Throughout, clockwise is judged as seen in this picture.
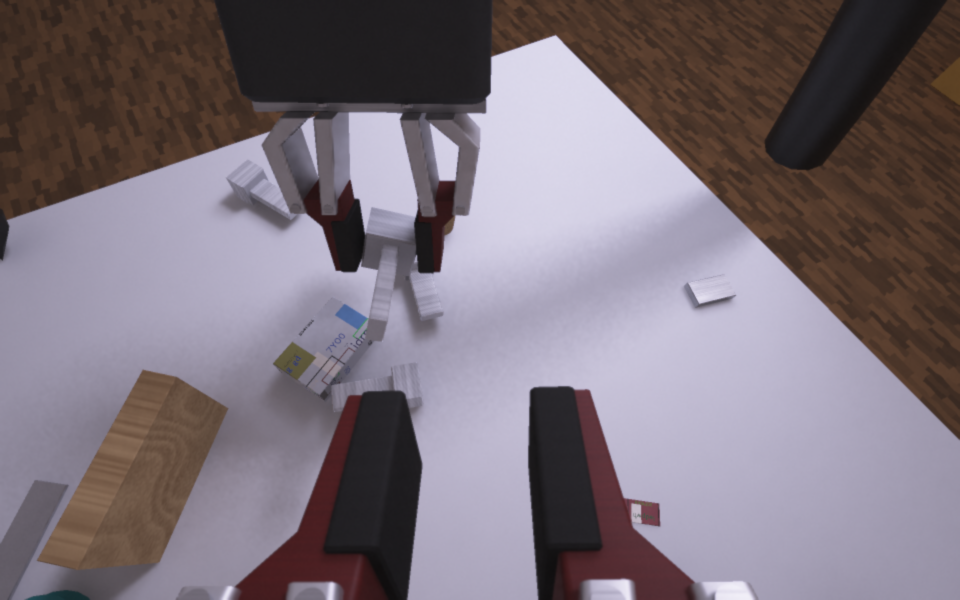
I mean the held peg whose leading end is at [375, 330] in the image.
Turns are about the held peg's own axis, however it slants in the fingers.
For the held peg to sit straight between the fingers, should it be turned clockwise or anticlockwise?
Anticlockwise
